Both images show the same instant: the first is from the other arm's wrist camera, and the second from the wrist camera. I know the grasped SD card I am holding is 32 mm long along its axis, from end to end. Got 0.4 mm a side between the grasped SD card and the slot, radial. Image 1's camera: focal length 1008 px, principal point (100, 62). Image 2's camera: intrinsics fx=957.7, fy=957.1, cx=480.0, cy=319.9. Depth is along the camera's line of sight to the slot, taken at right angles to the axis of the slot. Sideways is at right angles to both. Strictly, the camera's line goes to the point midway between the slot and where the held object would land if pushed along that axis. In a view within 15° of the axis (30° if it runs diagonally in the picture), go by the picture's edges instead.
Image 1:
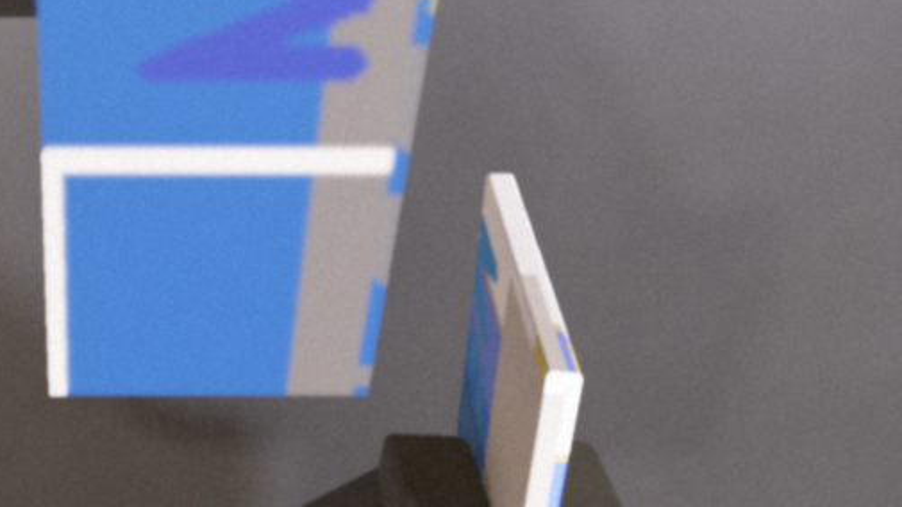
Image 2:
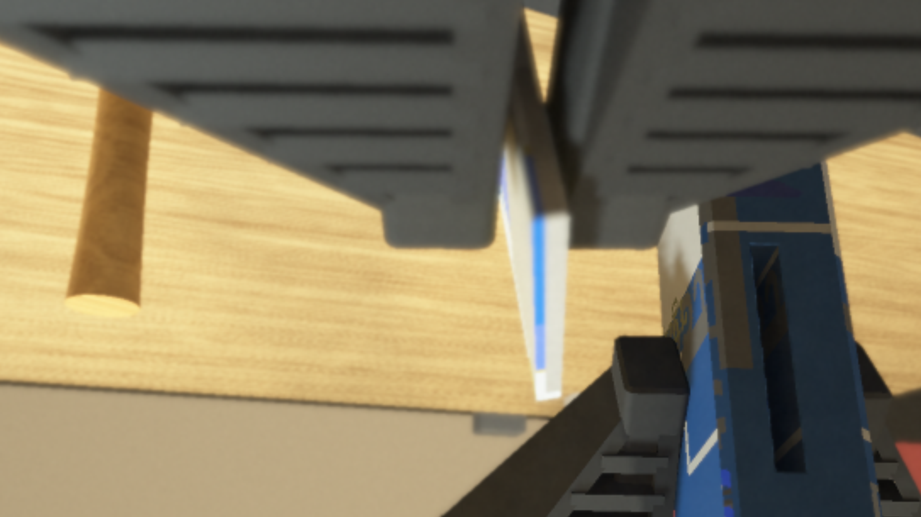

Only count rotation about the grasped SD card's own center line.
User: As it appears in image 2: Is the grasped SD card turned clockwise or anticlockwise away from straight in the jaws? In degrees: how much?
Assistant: 7.8° anticlockwise
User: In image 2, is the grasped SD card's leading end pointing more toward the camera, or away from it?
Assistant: Away
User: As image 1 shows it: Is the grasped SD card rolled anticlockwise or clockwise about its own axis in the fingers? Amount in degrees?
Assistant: 7.8° clockwise
